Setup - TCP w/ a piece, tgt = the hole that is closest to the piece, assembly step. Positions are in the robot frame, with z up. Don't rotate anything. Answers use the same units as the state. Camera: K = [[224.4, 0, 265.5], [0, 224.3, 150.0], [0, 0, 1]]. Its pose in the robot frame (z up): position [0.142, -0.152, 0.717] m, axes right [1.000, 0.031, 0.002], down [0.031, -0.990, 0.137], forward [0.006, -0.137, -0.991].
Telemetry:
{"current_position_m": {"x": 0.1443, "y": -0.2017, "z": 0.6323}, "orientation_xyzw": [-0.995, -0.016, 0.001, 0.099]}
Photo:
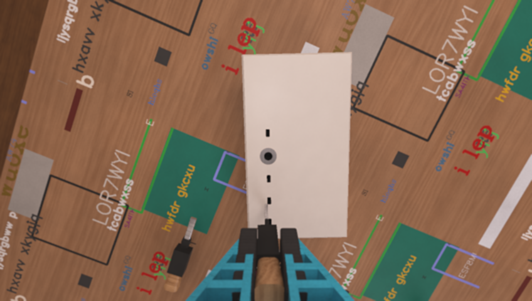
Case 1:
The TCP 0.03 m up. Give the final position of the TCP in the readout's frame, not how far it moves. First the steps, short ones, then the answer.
Now at {"x": 0.1443, "y": -0.2017, "z": 0.6323}
Move by {"x": 0.0000, "y": 0.0000, "z": 0.0300}
x: 0.1443 + 0.0000 = 0.1443
y: -0.2017 + 0.0000 = -0.2017
z: 0.6323 + 0.0300 = 0.6623
Final answer: {"x": 0.1443, "y": -0.2017, "z": 0.6623}
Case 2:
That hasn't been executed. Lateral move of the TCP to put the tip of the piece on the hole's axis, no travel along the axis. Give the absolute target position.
{"x": 0.1459, "y": -0.1984, "z": 0.6323}
